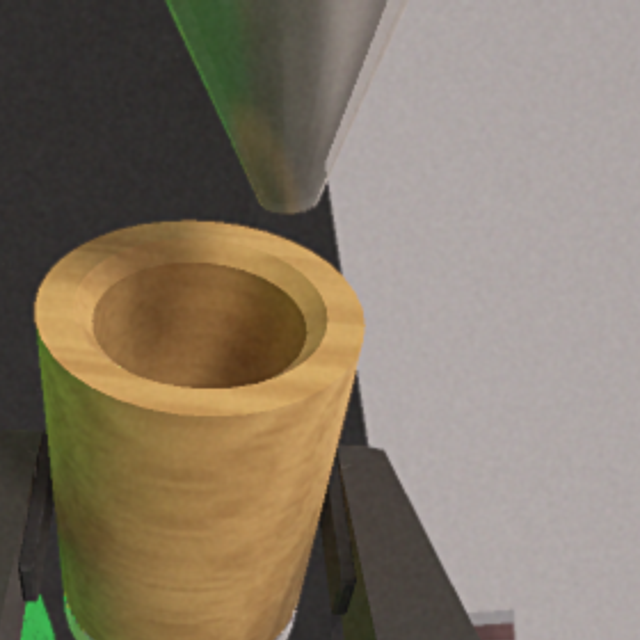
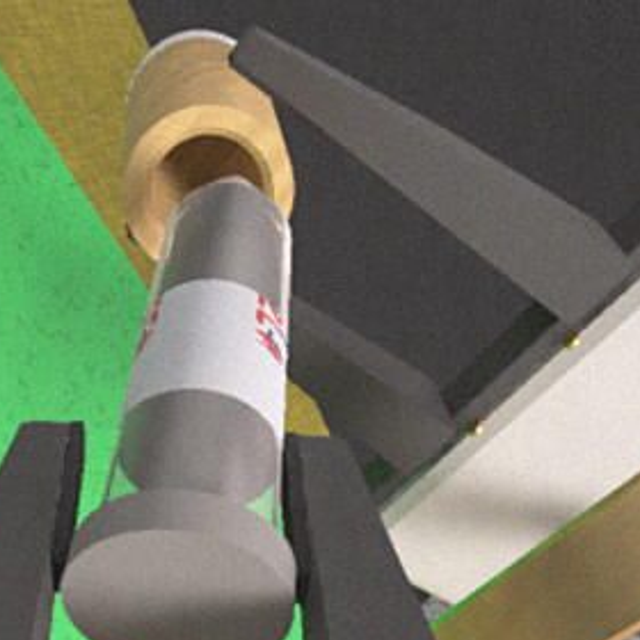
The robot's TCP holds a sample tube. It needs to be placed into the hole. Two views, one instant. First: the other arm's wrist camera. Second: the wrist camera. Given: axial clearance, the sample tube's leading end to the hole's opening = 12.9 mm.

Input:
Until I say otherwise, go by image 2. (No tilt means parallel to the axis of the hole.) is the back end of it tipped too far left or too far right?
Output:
left
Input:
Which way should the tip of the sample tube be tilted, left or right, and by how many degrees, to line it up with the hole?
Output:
Left, 8.2 degrees
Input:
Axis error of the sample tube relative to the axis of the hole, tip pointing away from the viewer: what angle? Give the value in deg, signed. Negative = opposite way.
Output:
-2.6
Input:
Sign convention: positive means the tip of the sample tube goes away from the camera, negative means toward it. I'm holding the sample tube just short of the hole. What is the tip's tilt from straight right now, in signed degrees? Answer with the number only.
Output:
-2.6
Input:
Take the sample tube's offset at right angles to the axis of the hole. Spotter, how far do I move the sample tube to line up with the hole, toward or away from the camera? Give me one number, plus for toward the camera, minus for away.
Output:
-5.8 mm
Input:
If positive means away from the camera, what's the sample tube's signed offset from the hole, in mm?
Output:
-5.8 mm
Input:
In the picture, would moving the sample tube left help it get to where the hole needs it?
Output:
Yes
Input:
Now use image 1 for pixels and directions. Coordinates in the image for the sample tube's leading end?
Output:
(288, 200)
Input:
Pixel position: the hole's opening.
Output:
(200, 306)
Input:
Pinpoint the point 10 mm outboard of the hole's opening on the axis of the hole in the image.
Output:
(206, 223)
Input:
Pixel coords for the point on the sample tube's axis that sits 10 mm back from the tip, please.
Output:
(289, 93)
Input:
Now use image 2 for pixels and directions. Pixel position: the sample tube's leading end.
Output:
(234, 190)
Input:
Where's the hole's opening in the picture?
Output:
(207, 196)
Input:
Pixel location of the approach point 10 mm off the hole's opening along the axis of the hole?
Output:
(210, 217)
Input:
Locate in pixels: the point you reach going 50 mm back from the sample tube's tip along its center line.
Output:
(213, 338)
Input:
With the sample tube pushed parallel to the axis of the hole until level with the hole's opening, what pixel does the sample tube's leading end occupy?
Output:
(230, 164)
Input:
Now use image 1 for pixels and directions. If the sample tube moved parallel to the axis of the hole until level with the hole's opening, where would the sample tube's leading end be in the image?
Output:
(272, 310)
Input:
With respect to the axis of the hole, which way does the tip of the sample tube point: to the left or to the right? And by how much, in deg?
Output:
Right, 7.9°
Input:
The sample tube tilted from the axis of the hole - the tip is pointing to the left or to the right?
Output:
Right
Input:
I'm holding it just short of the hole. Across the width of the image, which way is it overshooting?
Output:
To the right.
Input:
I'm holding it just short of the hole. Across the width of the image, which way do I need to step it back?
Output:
To the left.
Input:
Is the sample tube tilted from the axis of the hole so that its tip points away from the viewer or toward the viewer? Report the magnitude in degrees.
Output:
Toward, 3.5°
